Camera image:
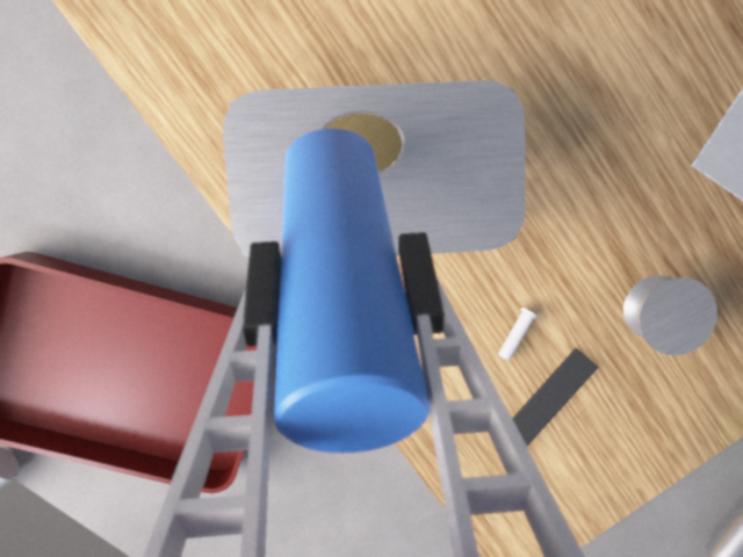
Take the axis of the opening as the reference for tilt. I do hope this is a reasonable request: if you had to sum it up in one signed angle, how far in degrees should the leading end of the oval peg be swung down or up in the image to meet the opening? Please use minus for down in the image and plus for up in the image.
-27°
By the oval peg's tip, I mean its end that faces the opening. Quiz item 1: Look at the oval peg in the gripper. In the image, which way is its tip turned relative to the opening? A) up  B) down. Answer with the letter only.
A
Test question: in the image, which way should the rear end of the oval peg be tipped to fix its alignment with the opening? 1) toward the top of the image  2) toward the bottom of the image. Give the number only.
1
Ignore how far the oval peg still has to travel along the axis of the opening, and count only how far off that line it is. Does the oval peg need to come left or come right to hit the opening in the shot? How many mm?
Right, 12.5 mm
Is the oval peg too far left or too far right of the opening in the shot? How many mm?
Left, 12.5 mm
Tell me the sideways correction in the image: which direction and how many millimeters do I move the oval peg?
Right, 12.5 mm
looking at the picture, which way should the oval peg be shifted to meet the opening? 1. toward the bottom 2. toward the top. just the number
2
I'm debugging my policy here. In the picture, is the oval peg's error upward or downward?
Downward
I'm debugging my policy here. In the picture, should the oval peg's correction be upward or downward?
Upward
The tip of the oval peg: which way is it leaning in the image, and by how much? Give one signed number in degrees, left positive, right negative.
2°
